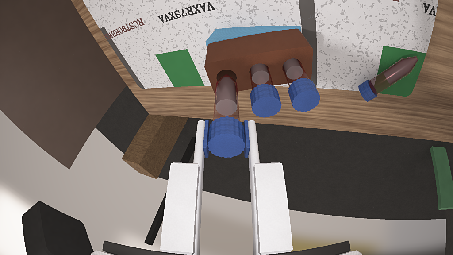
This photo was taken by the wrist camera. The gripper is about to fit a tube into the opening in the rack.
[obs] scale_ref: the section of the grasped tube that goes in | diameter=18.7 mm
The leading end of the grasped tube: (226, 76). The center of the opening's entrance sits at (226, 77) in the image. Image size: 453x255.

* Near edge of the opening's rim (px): (226, 69)
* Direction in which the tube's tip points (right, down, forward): [0.00, -0.71, 0.71]
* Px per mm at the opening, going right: 1.0
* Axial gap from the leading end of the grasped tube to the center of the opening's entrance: 1.4 mm
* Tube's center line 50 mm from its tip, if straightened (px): (226, 115)
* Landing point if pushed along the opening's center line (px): (226, 75)
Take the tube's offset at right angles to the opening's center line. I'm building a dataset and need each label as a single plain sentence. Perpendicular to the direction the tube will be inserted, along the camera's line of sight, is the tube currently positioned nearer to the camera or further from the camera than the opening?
It is positioned nearer to the camera.
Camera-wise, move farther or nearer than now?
Farther
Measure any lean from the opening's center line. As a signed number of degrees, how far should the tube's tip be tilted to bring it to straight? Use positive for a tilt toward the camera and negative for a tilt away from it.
+7°
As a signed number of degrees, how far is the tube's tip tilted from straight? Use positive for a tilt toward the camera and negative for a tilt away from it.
-7°
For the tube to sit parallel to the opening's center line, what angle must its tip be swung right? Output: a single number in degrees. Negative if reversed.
0
